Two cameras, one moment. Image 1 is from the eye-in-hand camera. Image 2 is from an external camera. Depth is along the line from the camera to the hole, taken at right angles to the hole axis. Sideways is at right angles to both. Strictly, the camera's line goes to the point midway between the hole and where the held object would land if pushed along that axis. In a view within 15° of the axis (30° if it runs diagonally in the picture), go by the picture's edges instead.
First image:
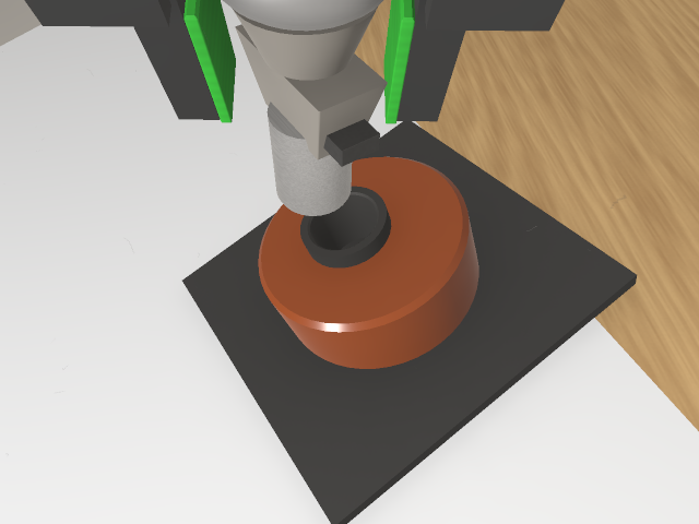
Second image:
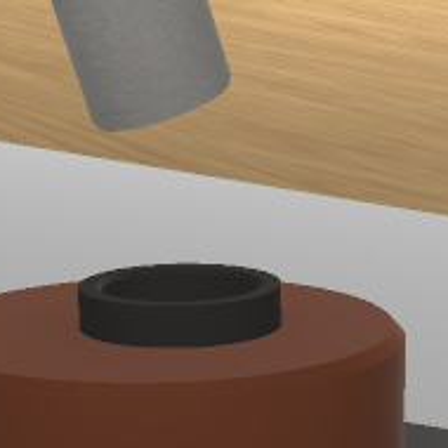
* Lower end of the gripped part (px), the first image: (314, 189)
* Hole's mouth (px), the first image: (342, 220)
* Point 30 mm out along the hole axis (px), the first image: (305, 142)
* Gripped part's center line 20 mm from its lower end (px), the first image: (311, 125)
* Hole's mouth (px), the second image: (179, 283)
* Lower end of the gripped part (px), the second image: (163, 104)
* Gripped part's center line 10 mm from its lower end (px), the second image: (138, 26)
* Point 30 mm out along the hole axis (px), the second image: (174, 37)
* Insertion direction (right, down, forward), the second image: [0.02, 0.93, 0.36]
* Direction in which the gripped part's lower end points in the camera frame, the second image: [0.31, 0.85, 0.43]
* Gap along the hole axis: 21.1 mm
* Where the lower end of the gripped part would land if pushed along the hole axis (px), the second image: (166, 272)
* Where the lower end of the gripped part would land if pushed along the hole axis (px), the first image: (340, 241)
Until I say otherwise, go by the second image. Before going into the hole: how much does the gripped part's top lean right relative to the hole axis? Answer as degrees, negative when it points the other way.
-17
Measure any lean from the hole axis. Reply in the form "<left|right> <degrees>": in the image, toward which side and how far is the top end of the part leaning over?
left 17
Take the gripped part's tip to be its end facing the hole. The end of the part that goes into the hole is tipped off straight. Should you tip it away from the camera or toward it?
toward
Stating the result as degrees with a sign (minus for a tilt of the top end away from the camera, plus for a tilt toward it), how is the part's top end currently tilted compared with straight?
+6°
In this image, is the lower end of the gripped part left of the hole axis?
Yes
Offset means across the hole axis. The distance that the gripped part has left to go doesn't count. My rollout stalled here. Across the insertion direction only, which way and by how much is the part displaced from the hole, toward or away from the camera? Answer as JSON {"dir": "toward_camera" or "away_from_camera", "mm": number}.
{"dir": "away_from_camera", "mm": 7.2}
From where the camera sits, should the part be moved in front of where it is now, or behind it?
in front
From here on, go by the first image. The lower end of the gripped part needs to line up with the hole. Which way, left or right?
Right
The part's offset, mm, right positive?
-3.2 mm
